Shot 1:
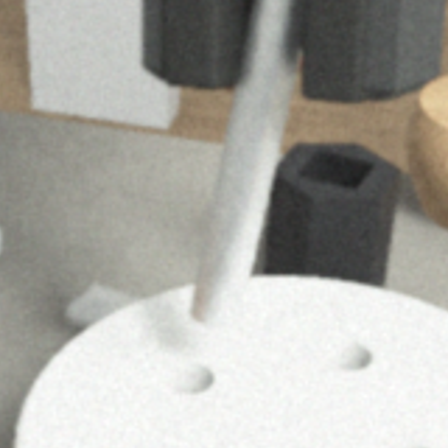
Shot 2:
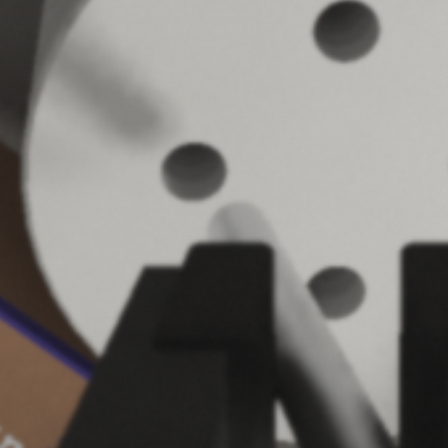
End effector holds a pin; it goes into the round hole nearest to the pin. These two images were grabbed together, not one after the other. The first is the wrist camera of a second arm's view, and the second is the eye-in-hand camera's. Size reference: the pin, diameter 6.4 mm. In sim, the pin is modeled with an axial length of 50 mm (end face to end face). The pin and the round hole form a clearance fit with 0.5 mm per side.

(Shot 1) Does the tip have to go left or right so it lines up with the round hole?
left

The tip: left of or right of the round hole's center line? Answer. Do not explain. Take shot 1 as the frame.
right

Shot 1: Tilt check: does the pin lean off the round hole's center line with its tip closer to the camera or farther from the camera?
closer

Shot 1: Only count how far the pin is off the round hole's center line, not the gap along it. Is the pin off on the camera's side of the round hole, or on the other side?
the camera's side

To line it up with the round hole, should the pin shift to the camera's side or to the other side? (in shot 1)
the other side
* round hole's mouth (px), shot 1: (188, 378)
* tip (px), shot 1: (213, 315)
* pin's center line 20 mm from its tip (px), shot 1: (245, 172)
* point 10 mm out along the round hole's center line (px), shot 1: (189, 316)
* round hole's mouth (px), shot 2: (193, 172)
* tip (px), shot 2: (238, 231)
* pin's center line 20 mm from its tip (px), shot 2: (280, 315)
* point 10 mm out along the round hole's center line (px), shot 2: (198, 216)
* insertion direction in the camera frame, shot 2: [-0.15, -0.38, 0.91]
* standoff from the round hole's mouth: 12.1 mm
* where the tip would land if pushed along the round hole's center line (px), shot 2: (229, 176)
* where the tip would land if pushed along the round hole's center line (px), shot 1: (210, 390)

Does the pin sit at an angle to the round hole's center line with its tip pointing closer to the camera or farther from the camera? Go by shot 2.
farther
